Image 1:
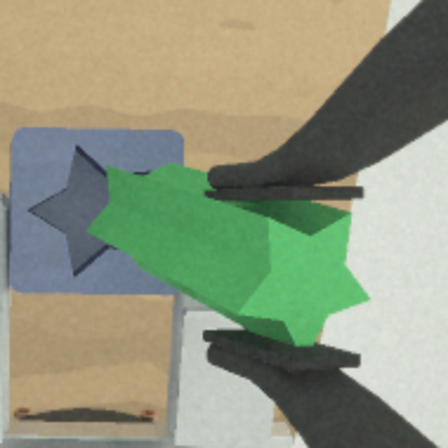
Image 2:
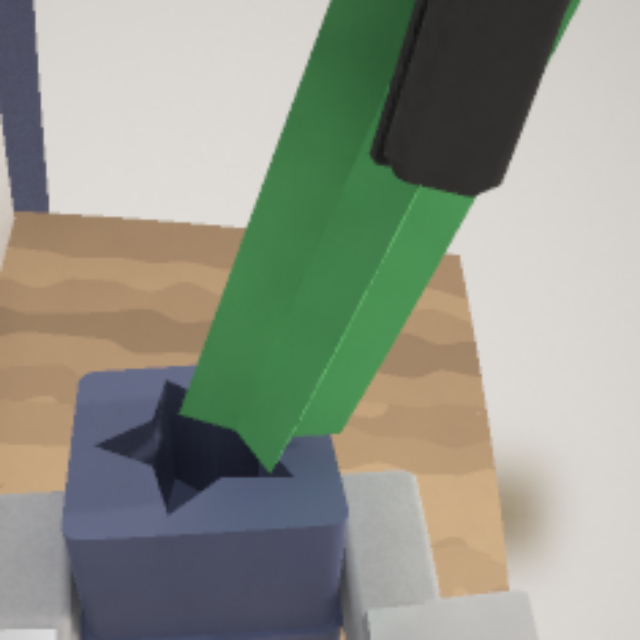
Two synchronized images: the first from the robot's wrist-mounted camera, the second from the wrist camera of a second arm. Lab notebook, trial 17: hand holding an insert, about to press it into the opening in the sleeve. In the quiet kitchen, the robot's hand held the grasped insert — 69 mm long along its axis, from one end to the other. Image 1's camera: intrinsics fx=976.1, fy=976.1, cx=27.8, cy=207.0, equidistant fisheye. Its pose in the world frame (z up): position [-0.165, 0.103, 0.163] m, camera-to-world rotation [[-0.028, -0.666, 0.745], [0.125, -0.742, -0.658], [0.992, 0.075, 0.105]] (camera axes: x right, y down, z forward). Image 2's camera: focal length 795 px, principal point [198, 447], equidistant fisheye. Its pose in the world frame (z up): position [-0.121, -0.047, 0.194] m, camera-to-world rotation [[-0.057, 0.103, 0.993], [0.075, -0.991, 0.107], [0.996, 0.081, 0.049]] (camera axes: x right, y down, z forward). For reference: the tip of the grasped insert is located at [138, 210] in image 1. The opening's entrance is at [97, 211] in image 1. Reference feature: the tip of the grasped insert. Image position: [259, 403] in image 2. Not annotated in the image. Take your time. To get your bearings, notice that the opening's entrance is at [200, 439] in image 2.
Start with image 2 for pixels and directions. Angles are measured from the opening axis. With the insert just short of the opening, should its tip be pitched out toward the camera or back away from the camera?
Out toward the camera
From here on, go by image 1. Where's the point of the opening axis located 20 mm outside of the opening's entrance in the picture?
[101, 211]
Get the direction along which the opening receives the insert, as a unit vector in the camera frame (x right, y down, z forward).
[0.03, 0.00, 1.00]
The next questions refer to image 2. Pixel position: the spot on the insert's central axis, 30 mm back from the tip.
[338, 231]
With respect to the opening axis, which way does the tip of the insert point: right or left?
left
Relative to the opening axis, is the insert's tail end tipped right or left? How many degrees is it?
right, 17.2°
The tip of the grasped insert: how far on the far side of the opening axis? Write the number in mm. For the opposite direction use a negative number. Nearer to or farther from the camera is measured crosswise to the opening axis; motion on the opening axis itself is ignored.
1
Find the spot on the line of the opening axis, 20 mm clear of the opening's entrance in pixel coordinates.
[192, 321]
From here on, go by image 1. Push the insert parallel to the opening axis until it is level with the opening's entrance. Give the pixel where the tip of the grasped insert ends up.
[136, 210]
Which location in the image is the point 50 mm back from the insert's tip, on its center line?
[248, 256]
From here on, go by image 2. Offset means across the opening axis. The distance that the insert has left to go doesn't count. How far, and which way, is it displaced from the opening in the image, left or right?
8 mm right
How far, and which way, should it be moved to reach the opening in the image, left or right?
8 mm left
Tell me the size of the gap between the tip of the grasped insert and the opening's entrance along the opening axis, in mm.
6 mm
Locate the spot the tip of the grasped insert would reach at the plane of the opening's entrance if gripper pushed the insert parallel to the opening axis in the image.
[259, 433]
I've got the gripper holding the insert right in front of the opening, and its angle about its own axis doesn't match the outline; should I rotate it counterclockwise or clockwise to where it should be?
Rotate it 20.6° clockwise.
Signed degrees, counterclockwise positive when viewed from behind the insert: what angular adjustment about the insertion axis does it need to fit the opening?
-20.6
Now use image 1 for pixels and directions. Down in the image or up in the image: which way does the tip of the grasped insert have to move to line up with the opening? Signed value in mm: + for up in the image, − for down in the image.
0
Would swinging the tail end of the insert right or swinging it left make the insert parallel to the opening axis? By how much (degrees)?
left, 16.6°
